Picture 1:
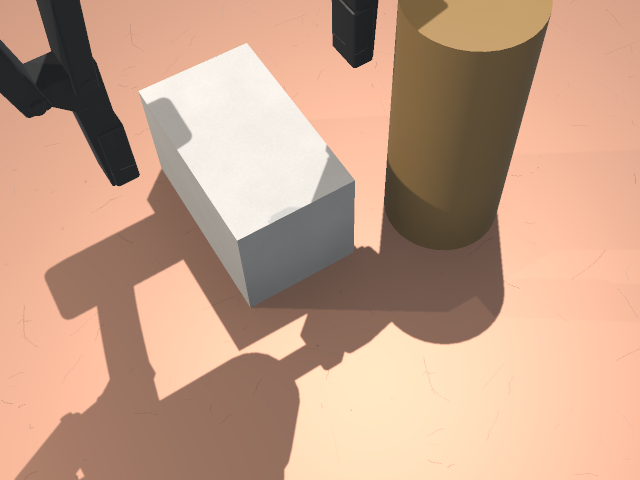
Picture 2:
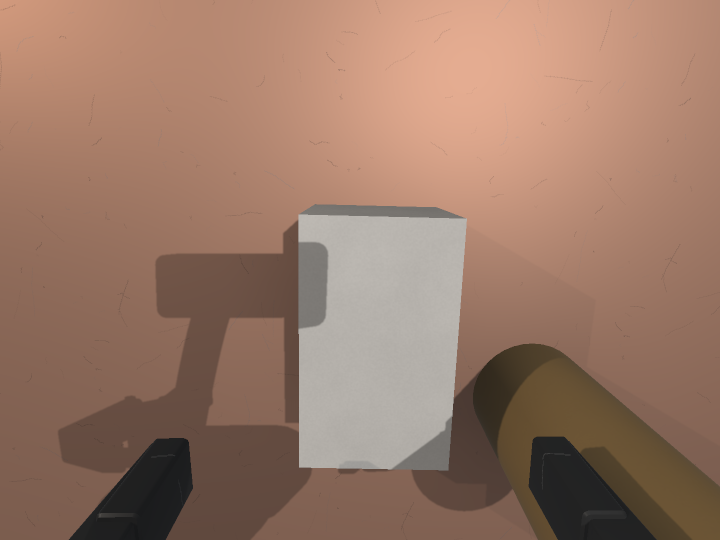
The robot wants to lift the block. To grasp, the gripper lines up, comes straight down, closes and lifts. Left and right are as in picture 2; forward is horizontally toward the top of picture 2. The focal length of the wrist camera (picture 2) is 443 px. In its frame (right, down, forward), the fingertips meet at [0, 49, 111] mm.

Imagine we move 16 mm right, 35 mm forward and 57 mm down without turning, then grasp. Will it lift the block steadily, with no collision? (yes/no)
yes

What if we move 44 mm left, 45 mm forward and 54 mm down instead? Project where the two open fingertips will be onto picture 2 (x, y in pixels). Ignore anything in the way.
[111, 252] and [354, 251]

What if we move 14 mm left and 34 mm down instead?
[187, 398] and [448, 397]

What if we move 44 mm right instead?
[367, 463] and [704, 462]
